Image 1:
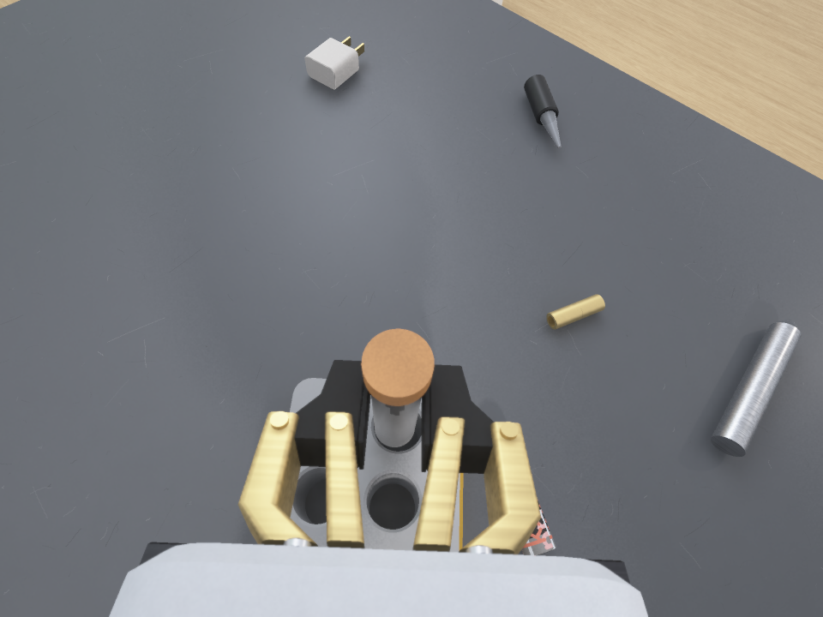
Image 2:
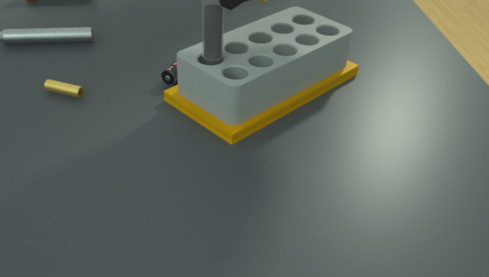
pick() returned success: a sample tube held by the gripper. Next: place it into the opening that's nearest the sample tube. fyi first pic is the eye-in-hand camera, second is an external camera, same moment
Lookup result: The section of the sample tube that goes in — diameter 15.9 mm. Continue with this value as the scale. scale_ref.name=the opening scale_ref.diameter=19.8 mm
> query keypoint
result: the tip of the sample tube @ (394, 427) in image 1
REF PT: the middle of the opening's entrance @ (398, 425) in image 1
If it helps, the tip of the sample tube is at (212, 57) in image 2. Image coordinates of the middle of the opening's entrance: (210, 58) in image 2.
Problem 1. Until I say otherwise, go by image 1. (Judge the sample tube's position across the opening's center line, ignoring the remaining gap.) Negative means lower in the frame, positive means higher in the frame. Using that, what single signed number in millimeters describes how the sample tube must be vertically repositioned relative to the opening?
+1.0 mm
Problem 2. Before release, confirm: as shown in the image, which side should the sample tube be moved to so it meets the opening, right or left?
Right
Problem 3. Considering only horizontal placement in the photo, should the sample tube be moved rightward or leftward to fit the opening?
It should be moved rightward.
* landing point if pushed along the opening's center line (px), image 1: (394, 428)
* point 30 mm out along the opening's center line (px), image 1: (399, 404)
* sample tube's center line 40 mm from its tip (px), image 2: (213, 8)
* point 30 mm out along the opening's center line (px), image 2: (210, 22)
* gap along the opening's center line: 1.2 mm
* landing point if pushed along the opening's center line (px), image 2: (212, 58)
